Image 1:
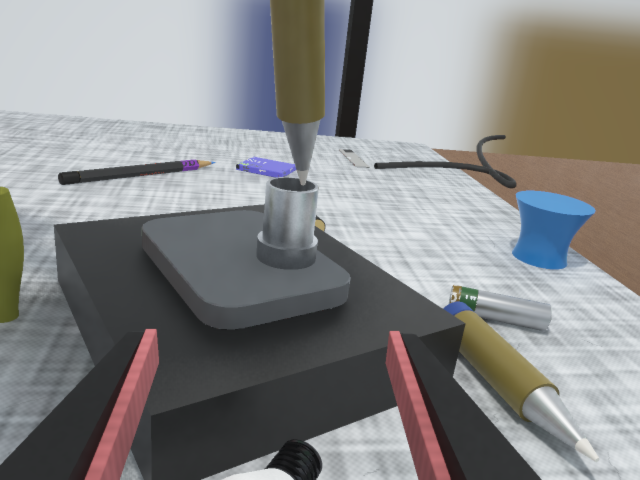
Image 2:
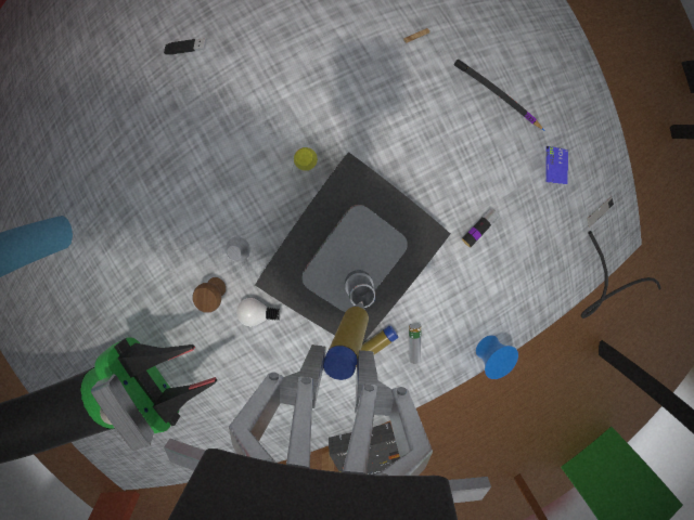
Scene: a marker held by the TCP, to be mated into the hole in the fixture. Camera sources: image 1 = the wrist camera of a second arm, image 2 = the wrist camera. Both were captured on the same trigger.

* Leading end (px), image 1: [303, 184]
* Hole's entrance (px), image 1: [292, 184]
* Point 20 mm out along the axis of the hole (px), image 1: [297, 135]
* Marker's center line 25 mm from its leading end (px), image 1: [301, 126]
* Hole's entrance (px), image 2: [362, 296]
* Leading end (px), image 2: [361, 302]
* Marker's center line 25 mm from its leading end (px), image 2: [357, 315]
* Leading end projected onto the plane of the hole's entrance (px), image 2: [361, 302]
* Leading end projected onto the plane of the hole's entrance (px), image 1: [302, 187]
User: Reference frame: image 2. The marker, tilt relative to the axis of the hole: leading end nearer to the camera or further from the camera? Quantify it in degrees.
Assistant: Further, 6°
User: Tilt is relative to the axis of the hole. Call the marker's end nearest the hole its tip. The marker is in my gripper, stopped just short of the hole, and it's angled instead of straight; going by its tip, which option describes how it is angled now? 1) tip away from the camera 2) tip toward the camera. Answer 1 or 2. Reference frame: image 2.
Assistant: 1
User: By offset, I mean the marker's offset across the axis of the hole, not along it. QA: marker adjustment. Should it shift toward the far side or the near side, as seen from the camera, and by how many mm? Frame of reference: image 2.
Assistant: Near side, 4.3 mm
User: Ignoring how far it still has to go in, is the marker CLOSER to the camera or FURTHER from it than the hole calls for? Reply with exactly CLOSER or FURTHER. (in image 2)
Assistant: FURTHER
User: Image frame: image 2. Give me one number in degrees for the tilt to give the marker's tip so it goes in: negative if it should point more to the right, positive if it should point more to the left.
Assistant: +14°
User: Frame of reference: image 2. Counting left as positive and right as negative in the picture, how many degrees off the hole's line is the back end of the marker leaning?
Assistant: 14°
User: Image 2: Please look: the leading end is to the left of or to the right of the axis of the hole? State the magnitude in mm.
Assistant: Left, 2.6 mm
